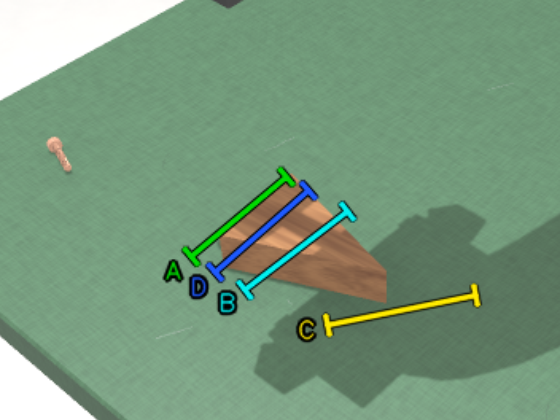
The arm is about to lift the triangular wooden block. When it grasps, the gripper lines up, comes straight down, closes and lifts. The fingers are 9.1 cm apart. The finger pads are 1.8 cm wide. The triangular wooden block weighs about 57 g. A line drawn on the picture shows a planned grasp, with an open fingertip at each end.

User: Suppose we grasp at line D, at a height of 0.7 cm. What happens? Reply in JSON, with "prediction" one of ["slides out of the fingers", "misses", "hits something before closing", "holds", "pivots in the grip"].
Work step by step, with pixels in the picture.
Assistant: Open fingertips: [215, 272] and [308, 190]
Way in: clear.
The fingers overlap it by 2.1 cm from their tips.
Width at the pads: 6.8 cm
Once gripped, the pads press on it head-on.
Weight: about 57 g
Center of mass: [299, 241], 3.0 cm horizontally from the middle of where it's gripped
The pads can hold that.
Answer: {"prediction": "holds"}
